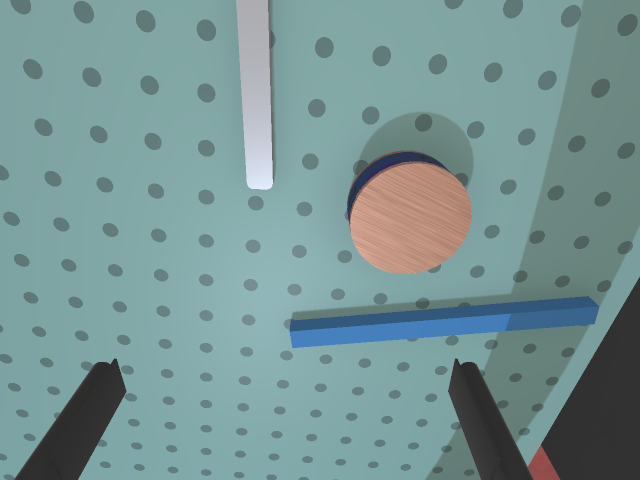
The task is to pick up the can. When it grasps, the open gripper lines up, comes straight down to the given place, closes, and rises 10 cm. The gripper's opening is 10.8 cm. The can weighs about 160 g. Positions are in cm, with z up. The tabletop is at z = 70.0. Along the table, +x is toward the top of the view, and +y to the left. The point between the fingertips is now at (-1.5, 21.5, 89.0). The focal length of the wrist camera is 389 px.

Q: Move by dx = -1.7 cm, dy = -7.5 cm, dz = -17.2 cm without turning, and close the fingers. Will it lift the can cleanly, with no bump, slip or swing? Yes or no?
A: Yes

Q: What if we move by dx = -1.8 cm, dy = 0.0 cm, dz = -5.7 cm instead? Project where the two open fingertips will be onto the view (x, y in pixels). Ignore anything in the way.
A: (184, 312) and (409, 312)

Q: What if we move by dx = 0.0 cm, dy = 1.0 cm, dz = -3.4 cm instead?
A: (134, 311) and (400, 311)
